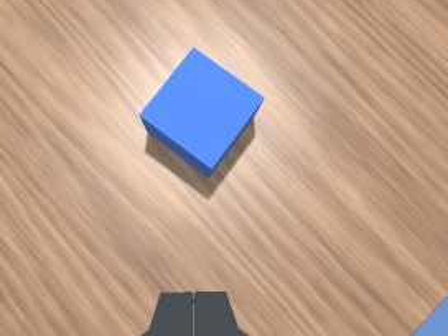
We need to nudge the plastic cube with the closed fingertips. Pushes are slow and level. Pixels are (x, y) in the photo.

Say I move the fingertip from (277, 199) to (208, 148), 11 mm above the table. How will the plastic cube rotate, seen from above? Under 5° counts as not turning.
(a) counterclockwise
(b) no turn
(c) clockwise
c
